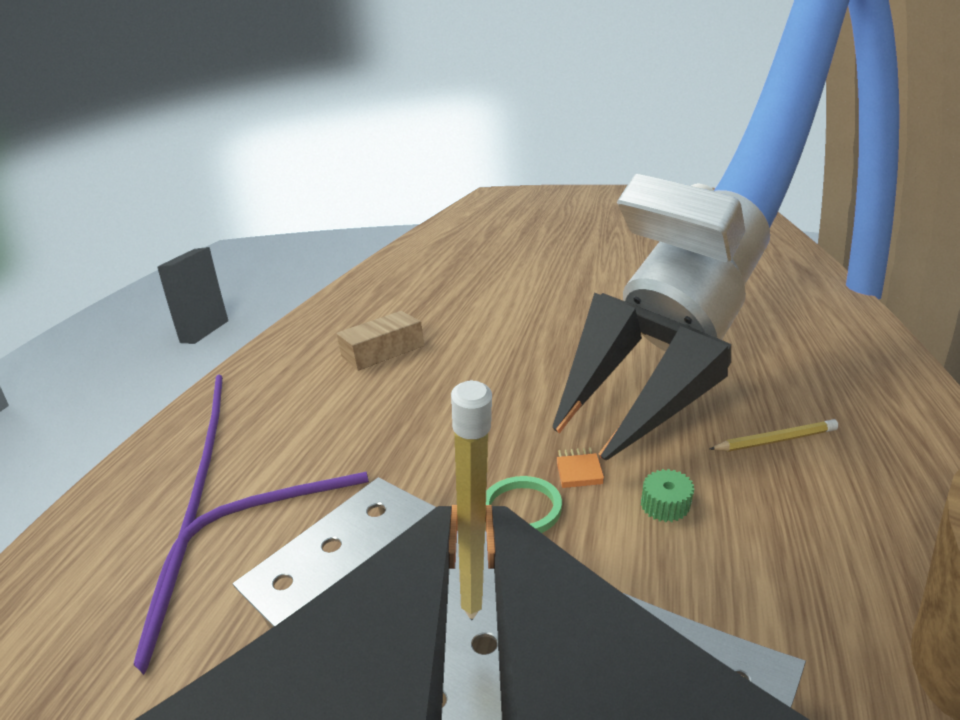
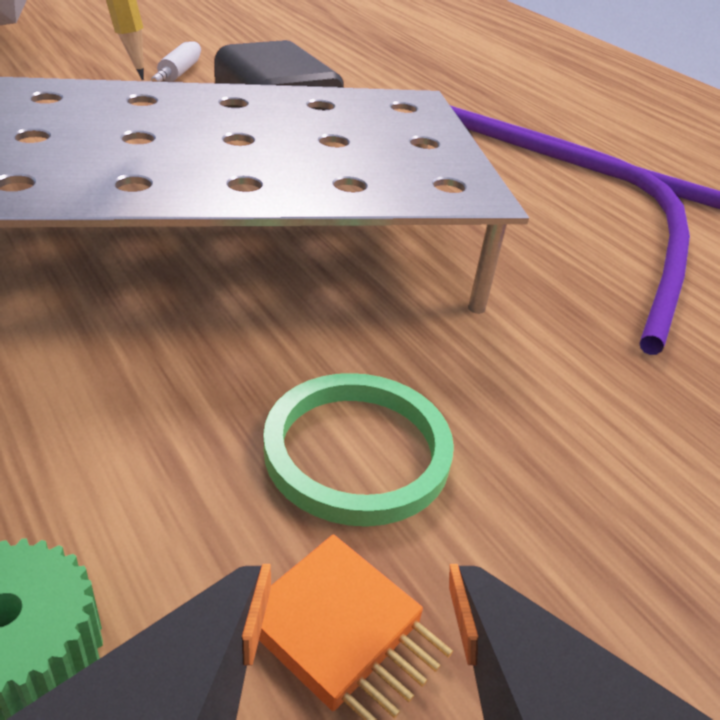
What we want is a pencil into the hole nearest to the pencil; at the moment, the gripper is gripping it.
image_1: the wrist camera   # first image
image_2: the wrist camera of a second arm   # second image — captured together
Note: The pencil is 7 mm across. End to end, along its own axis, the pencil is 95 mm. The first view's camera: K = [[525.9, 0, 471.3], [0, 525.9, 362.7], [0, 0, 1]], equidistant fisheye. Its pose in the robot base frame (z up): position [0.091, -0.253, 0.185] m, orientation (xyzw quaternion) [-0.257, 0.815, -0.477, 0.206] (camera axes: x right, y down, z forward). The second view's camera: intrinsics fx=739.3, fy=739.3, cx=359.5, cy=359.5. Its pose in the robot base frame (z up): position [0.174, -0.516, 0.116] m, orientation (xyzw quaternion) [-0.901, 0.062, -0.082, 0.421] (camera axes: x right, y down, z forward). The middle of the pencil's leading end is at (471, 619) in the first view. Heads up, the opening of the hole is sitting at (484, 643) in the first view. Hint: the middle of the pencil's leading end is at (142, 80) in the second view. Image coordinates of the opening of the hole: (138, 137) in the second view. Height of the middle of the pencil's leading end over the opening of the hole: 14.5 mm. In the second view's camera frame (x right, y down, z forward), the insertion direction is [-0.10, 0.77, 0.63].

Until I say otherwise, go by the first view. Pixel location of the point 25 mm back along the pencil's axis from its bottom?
(471, 583)
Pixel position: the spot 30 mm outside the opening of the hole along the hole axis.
(477, 589)
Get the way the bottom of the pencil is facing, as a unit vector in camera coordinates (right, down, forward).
[0.00, 0.78, 0.62]
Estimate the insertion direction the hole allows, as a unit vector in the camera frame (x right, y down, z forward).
[0.09, 0.88, 0.46]
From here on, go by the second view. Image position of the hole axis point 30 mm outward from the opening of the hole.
(126, 16)
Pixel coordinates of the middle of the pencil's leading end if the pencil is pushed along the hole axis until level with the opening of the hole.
(147, 134)
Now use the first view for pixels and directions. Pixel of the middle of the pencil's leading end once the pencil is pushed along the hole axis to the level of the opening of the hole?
(475, 643)
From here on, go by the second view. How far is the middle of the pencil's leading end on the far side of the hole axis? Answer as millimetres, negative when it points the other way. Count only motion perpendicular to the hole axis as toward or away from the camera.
+1.5
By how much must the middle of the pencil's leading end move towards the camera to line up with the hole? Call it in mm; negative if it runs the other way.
+1.5
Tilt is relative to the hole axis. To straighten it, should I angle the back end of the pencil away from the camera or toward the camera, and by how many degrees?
Toward the camera, 6.4 degrees
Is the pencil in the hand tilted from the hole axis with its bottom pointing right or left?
right
